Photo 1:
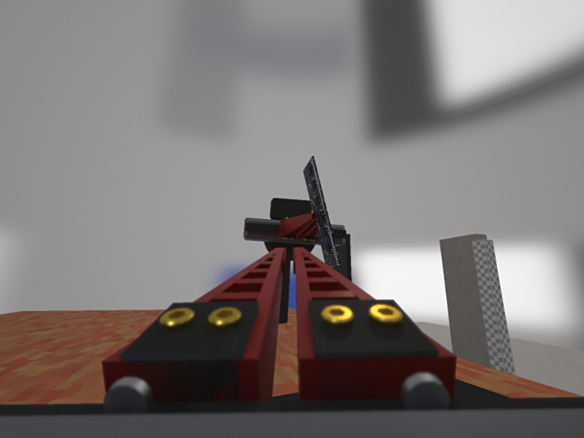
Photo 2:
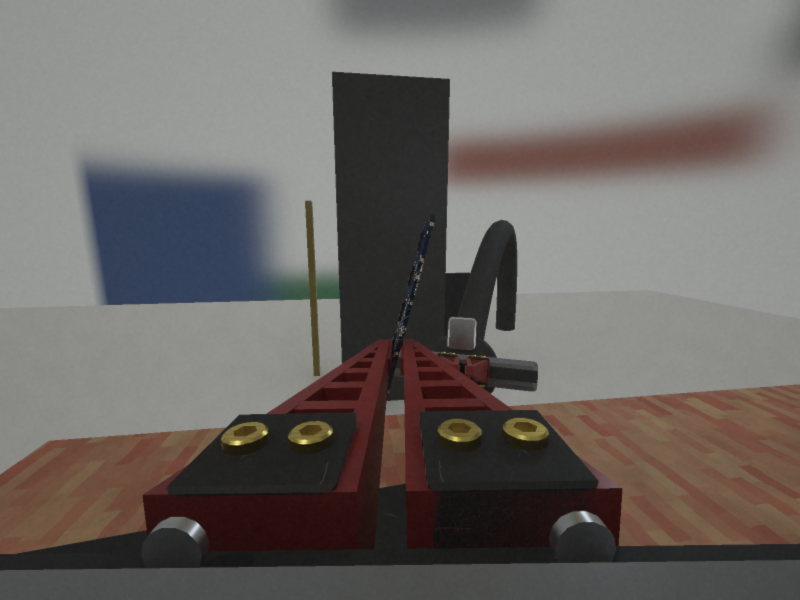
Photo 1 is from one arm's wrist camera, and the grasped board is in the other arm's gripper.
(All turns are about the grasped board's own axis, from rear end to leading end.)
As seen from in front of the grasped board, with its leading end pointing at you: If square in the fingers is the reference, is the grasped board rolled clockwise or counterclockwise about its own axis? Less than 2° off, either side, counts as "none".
counterclockwise

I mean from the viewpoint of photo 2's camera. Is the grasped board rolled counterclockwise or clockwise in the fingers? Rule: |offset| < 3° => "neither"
clockwise
